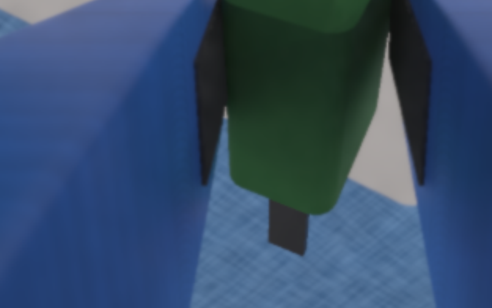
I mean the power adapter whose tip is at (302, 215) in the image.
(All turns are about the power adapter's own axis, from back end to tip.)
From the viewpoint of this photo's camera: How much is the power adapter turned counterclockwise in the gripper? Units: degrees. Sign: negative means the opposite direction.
-22
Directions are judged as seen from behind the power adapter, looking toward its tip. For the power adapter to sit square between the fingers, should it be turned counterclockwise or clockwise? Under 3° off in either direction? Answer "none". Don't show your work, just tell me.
counterclockwise
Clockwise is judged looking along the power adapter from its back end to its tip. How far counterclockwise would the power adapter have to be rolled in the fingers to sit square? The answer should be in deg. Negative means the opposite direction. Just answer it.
22
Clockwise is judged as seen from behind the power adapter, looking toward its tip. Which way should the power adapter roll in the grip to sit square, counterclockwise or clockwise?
counterclockwise
